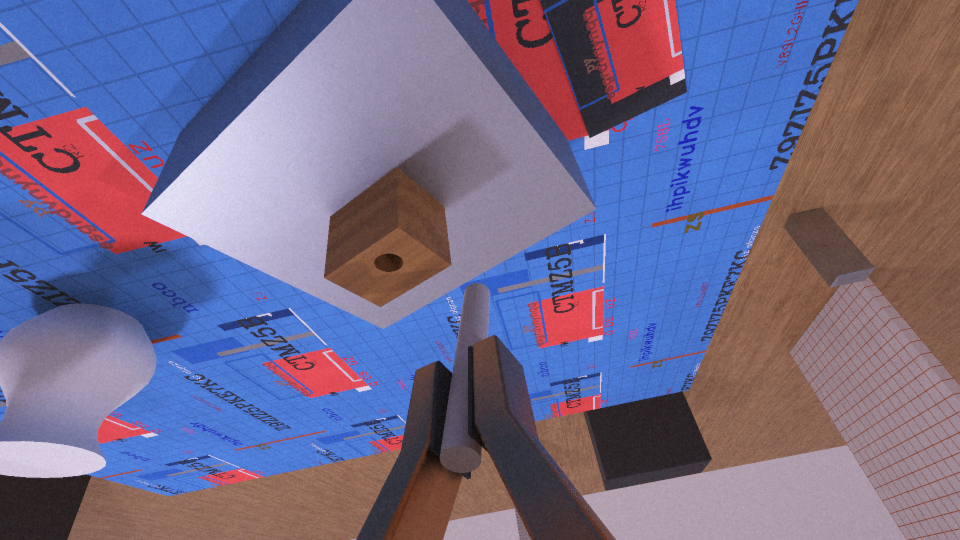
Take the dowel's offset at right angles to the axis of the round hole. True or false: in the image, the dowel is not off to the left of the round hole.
True

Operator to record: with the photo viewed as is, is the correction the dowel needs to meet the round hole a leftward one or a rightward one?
Leftward

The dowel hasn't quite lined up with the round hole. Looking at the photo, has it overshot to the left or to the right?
It has overshot to the right.

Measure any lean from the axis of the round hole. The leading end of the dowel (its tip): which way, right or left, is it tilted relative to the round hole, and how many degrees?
Right, 11°

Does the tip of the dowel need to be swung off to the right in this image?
No.

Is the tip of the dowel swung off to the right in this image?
Yes.

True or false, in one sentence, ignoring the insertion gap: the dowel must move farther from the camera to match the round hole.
False, it must not move farther from the camera.

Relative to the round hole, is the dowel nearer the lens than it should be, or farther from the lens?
Farther

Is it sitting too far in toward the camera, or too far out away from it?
Too far out away from it

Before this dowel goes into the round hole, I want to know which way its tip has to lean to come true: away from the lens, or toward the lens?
Toward the lens

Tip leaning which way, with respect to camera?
Away from the camera.

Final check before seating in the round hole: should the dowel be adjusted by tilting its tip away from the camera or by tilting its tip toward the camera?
It should be adjusted by tilting its tip 22° toward the camera.
